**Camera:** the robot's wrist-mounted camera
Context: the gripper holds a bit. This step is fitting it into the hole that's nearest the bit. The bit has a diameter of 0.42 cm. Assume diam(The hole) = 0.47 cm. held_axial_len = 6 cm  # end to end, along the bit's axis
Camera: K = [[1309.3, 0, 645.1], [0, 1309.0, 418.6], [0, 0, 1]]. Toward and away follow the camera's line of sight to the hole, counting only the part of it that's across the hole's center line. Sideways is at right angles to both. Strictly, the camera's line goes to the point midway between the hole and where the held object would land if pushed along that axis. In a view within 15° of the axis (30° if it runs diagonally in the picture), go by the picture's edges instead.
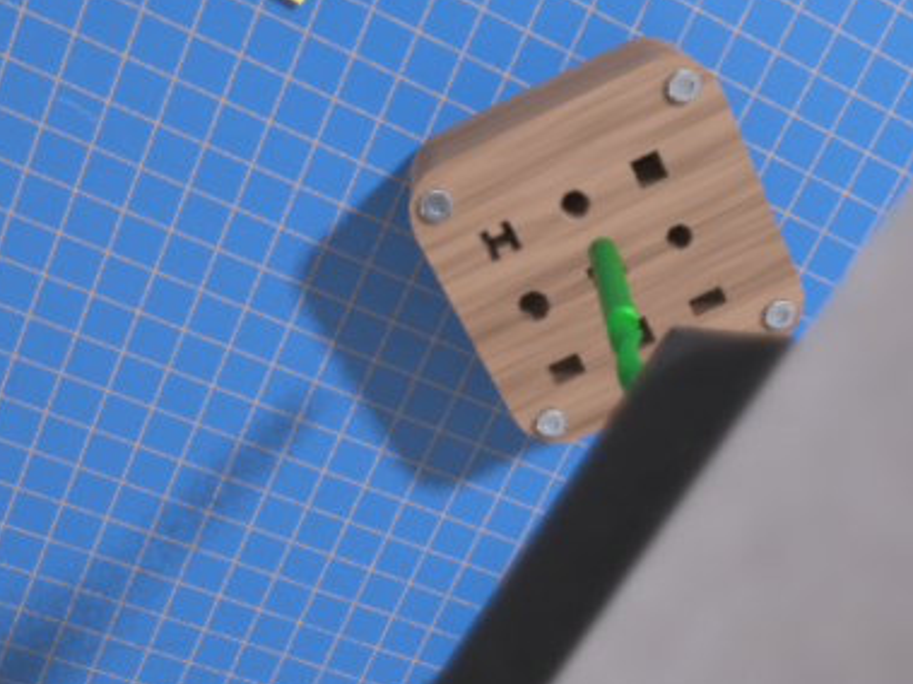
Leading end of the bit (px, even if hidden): [602, 250]
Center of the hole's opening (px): [574, 205]
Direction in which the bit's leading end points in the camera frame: [-0.12, -0.45, 0.89]
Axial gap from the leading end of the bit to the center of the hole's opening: 32 mm

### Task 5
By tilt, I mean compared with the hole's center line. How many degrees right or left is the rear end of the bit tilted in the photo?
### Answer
4° left.

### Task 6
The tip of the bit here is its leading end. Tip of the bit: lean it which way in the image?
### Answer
Left

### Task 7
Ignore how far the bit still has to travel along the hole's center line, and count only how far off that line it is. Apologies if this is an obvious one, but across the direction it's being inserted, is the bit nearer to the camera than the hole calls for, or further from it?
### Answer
nearer

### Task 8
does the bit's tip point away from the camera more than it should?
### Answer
no

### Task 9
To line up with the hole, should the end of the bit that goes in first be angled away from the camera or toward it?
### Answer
away
